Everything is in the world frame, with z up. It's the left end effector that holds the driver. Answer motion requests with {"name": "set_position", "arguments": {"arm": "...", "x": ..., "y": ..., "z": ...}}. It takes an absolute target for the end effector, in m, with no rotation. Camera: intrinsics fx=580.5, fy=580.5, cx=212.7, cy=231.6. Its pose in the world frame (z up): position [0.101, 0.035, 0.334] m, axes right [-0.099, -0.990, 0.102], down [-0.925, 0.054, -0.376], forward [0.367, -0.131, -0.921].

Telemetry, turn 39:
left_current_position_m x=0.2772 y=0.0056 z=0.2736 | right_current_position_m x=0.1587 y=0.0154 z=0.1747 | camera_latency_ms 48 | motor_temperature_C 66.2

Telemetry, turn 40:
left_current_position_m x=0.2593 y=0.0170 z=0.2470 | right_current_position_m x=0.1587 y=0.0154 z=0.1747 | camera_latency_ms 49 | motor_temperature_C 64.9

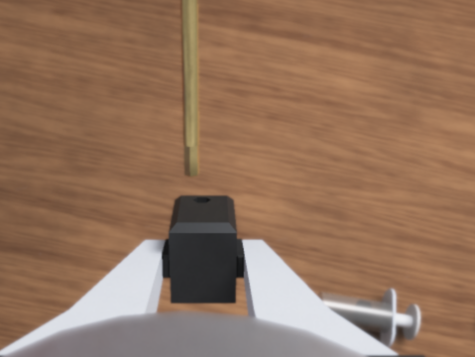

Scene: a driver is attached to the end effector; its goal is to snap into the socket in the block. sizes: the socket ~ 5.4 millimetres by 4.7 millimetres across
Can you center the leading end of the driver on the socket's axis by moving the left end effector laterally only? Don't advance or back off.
{"name": "set_position", "arguments": {"arm": "left", "x": 0.2465, "y": 0.0161, "z": 0.2602}}
